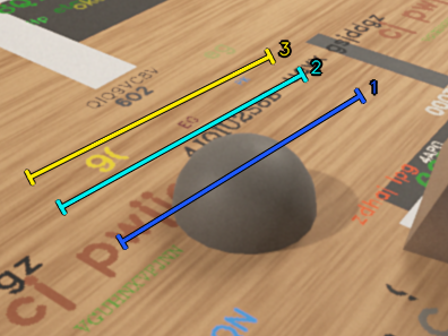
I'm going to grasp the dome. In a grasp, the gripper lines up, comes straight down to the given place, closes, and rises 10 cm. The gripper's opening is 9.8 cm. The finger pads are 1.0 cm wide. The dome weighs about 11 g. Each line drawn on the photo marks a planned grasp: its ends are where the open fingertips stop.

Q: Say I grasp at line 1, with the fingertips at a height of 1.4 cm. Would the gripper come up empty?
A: Yes
